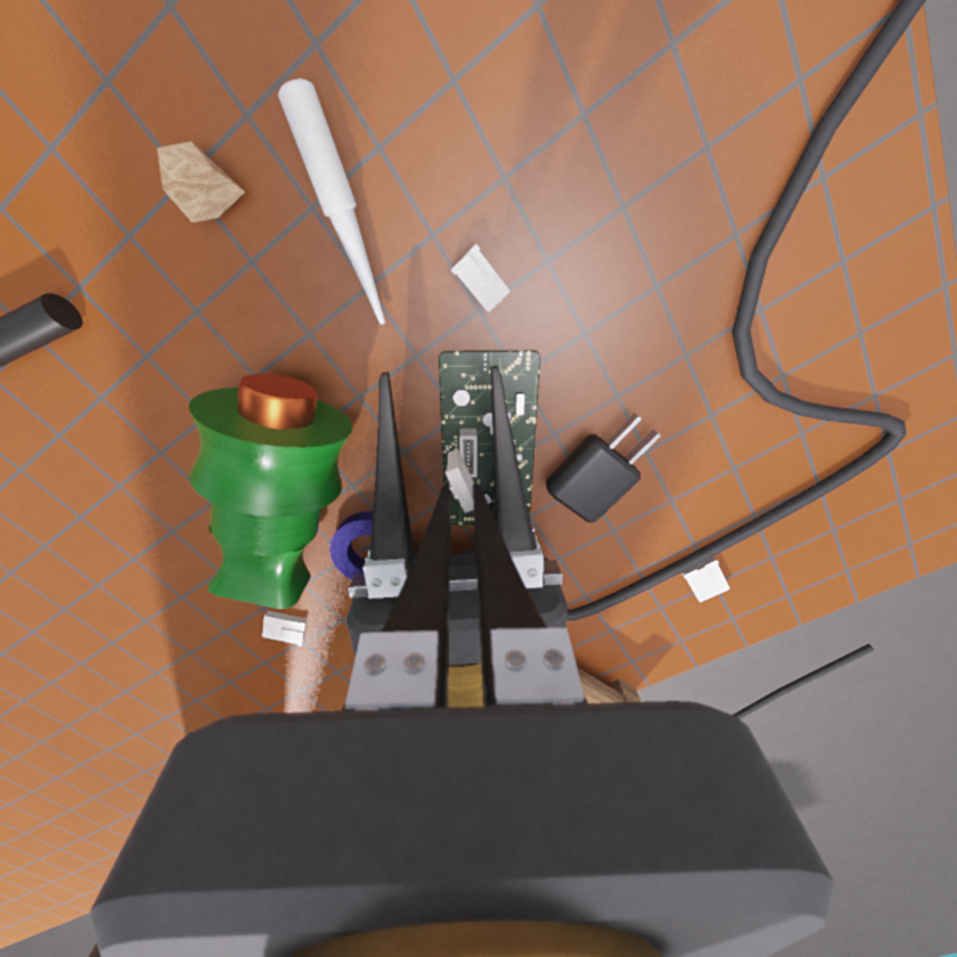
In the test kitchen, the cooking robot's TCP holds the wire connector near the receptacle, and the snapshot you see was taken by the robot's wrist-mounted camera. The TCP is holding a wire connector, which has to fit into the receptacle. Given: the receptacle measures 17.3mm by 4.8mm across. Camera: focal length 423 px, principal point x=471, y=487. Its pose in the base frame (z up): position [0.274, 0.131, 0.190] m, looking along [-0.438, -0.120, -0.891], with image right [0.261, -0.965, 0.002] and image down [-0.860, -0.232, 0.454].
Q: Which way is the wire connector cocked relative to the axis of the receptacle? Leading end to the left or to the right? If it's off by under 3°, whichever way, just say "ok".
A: ok
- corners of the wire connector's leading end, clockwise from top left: x=448, y=452, x=458, y=448, x=473, y=482, x=464, y=485

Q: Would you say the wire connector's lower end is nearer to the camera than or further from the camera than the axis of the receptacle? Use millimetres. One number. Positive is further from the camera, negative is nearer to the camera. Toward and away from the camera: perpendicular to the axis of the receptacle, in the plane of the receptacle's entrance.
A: 0.3

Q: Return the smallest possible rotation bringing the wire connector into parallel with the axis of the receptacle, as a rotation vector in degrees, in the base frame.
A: [-1, -2, 0]

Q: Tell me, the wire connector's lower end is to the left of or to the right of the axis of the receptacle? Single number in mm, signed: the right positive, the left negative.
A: -3.1

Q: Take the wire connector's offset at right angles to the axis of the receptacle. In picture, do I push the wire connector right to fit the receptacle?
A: Yes

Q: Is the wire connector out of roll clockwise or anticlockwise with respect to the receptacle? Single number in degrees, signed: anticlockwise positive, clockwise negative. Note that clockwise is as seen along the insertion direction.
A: 22

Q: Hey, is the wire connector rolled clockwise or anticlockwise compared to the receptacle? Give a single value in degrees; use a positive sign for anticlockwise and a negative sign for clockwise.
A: 22
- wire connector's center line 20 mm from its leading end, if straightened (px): x=460, y=488
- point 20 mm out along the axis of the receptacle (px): x=468, y=476
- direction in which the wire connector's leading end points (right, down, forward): [-0.03, -0.42, 0.91]

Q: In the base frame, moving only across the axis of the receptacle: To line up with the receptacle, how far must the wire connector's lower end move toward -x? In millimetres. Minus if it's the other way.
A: -1.0

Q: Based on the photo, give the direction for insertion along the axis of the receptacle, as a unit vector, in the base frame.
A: [0.00, 0.00, -1.00]
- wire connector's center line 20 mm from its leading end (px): x=461, y=487
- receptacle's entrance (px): x=468, y=457
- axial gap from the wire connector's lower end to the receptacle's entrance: 10.8 mm

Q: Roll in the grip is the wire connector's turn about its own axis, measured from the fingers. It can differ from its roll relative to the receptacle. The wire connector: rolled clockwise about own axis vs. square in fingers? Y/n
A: no
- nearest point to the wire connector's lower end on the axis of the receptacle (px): x=468, y=467
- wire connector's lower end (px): x=461, y=467
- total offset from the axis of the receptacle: 3.1 mm
